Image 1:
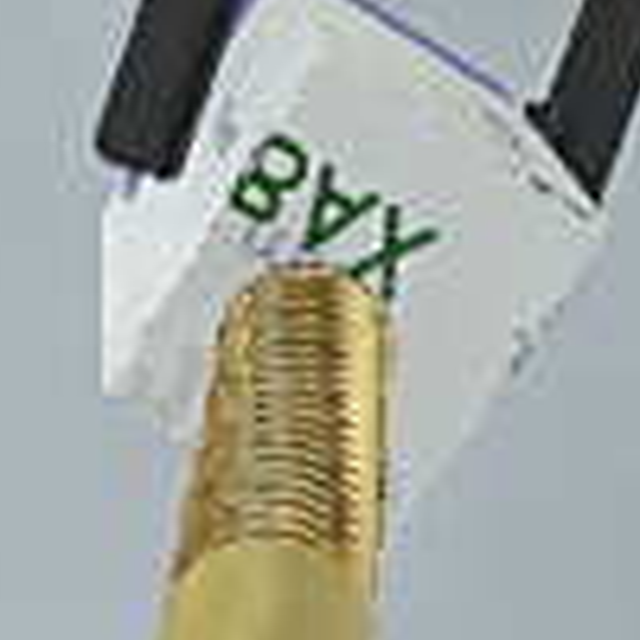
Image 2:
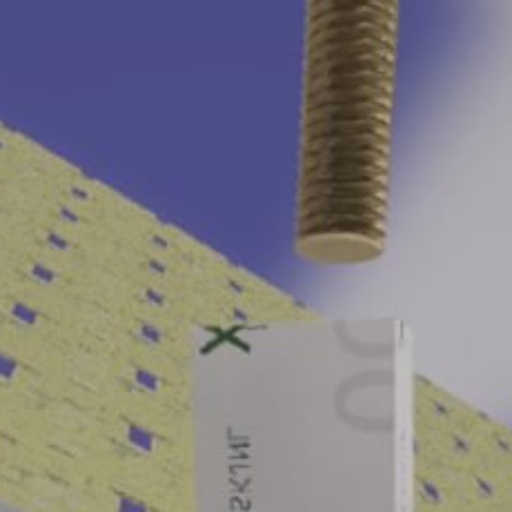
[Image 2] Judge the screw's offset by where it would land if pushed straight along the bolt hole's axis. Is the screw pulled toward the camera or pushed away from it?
pulled
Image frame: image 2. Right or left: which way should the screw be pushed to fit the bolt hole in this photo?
It should be pushed to the left.
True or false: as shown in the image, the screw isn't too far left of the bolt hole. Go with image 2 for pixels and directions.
True
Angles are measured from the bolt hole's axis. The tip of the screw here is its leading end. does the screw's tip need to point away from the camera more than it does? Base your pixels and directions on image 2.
yes
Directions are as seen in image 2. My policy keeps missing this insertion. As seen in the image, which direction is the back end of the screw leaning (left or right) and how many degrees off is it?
Right, 3.7 degrees
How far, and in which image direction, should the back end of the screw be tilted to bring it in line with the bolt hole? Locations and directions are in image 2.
3.7° to the left
